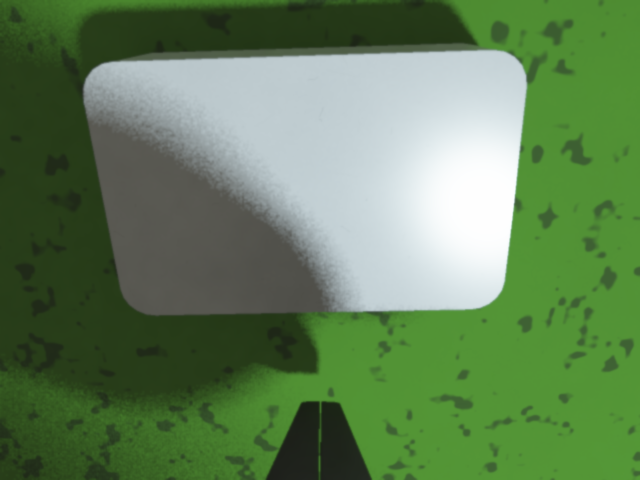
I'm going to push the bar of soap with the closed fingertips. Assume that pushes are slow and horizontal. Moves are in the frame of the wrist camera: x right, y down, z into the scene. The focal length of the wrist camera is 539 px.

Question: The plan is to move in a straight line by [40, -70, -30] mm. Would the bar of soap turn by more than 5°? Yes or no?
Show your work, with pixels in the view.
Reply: The push goes from [320, 410] to [498, 143].
In the view, it goes mostly up.
The center of mass is at [309, 179]. Projected to the push's height, it's at [308, 183].
The push's line passes right of the center of mass.
Pushing up, right of the center of mass, turns it counterclockwise.
Answer: Yes

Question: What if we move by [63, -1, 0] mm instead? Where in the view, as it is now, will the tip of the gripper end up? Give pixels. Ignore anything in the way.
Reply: [544, 406]
